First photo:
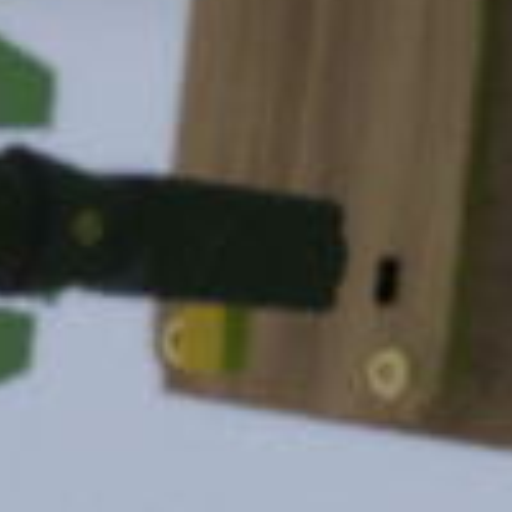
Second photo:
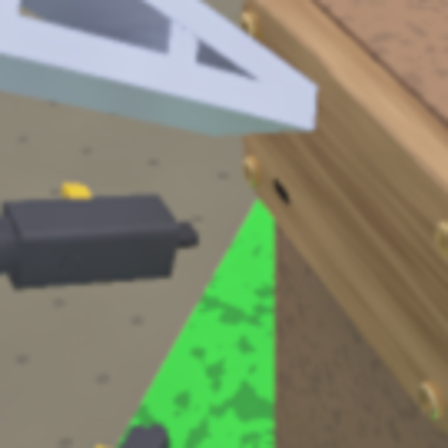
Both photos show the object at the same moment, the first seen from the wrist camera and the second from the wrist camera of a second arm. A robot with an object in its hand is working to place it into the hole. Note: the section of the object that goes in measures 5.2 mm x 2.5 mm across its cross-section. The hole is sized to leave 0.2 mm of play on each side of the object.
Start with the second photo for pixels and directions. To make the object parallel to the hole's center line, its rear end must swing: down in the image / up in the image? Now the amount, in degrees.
down, 12°

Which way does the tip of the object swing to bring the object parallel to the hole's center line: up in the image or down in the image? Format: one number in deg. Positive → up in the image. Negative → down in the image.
+12

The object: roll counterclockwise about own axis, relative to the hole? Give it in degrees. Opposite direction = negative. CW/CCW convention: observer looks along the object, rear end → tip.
+2

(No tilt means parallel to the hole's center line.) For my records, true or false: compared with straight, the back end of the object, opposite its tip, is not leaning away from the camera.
True

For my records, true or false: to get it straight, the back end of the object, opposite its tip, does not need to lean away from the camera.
False
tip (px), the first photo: (338, 259)
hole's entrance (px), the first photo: (387, 281)
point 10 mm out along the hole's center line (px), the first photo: (344, 276)
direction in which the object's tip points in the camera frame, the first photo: [0.80, 0.10, 0.60]
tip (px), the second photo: (192, 234)
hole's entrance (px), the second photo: (281, 191)
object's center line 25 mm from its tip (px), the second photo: (30, 243)
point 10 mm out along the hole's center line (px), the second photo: (221, 208)
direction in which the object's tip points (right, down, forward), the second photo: [0.88, -0.08, 0.47]
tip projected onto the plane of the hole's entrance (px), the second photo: (286, 207)
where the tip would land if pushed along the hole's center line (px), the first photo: (405, 268)

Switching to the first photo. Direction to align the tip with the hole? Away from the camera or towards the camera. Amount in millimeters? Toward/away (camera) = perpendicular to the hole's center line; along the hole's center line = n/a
away, 1.9 mm
